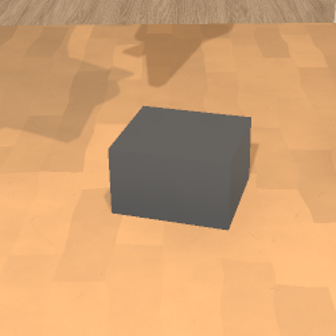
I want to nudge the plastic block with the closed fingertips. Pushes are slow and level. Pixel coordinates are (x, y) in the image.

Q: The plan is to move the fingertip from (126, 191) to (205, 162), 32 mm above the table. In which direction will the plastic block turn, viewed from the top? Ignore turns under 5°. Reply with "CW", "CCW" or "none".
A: CCW

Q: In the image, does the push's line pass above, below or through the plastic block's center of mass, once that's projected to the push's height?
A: Below it

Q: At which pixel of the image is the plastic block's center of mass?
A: (183, 164)

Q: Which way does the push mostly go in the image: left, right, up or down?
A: right
